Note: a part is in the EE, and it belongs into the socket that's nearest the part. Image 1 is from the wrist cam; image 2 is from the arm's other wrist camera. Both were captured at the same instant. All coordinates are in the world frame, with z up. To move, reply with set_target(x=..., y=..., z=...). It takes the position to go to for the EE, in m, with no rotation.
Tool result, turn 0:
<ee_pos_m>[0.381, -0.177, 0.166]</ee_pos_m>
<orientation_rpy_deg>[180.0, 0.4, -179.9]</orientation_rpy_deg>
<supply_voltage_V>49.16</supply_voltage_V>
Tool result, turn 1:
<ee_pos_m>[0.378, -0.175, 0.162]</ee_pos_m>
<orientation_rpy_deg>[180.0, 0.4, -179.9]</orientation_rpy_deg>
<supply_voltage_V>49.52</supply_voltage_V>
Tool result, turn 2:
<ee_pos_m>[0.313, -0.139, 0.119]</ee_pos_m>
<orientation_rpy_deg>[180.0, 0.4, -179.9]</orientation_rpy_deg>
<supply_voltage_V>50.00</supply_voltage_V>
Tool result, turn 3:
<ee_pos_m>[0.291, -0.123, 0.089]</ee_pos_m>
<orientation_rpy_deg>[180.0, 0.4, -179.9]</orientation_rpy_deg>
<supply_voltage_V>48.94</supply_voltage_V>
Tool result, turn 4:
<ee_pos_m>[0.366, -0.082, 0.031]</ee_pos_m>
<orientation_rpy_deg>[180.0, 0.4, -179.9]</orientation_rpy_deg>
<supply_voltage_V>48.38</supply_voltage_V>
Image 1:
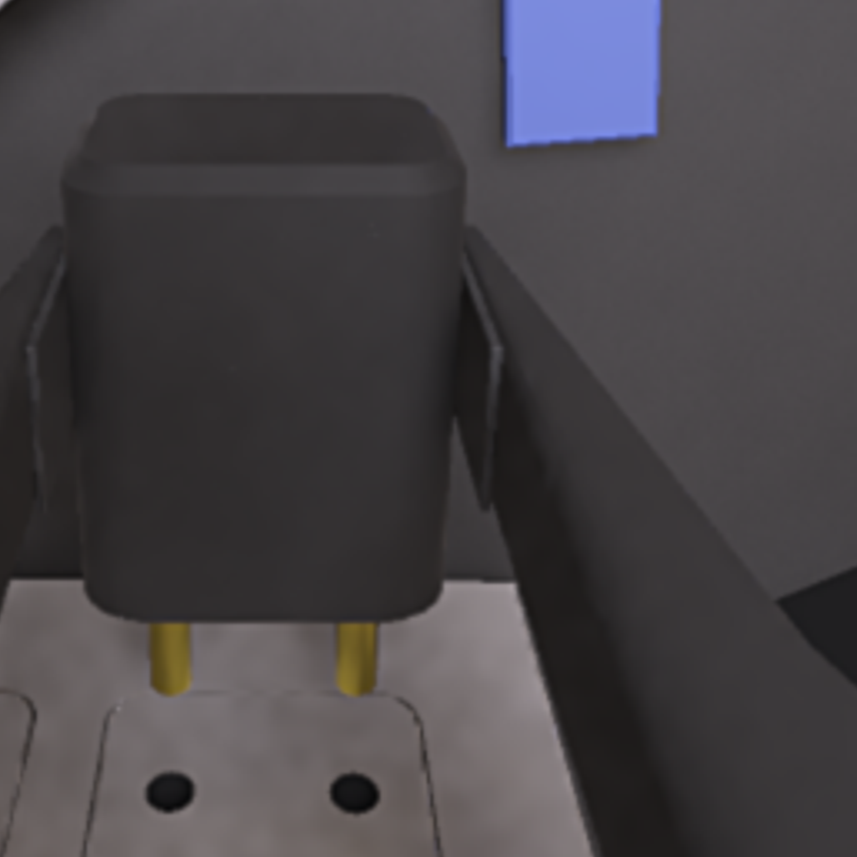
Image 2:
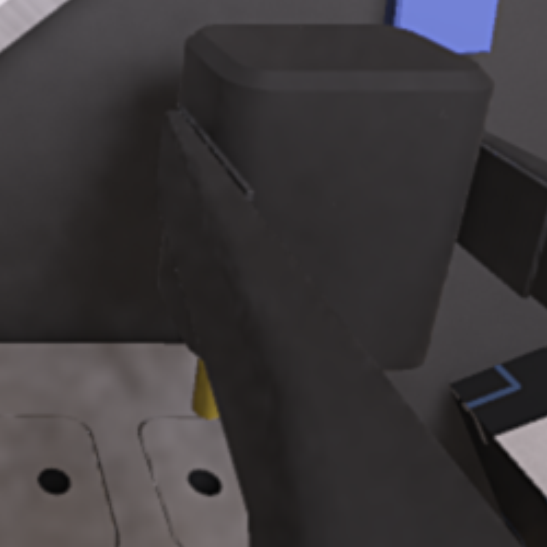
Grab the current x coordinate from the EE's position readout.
0.366 m

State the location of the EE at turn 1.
[0.378, -0.175, 0.162]

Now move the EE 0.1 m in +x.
set_target(x=0.466, y=-0.082, z=0.031)
